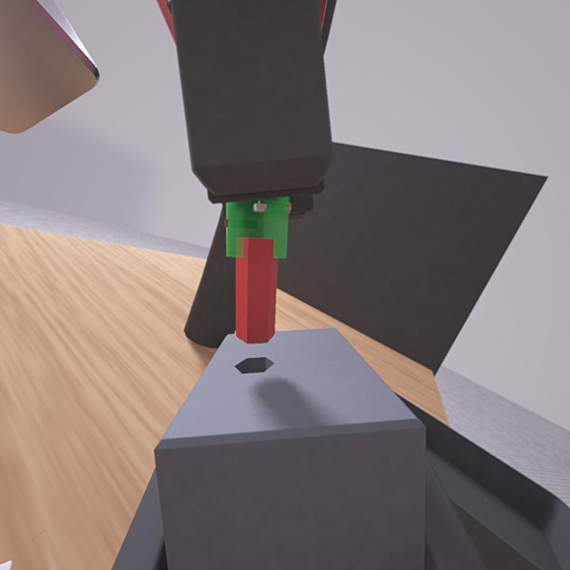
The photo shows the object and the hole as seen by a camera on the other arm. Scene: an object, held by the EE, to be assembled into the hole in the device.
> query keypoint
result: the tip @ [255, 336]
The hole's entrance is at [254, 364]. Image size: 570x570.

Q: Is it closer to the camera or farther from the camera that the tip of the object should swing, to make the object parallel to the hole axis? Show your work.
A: If it were straight, the object would be seen about 72° from end-on
It's seen about 65° from end-on
Its back end leans 72 - 65 = 7° closer to the camera, so its tip points farther from the camera
Final answer: closer

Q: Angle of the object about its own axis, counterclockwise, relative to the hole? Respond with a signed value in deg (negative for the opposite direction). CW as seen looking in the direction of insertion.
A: 9

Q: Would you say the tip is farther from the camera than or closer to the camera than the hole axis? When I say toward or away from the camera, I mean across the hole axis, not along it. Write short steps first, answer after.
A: Tip at [255, 336], hole at [254, 364]
Gap along the axis ≈ 5.9 mm
Pushed straight in, it lands at [257, 368]
Its miss has a component of 3.9 px closer to the camera
Scale that way ≈ 2.42 px/mm
Offset = 3.9 / 2.42 = 1.6 mm
Final answer: closer

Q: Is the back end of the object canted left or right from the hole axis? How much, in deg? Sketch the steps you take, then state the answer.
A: Tip at [255, 336]
20 mm back along its center line: [258, 218]
If it were straight, that would be at [247, 220]
The difference has a component of 10.0 px right
At about 6.21 px/mm, that's 10.0 / 6.21 = 1.6 mm
Its back end leans asin(1.6 / 20) = 5° that way, so its tip points left
Final answer: 5 degrees right
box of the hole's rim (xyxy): [235, 357, 273, 373]
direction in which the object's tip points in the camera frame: [-0.04, 0.98, 0.21]
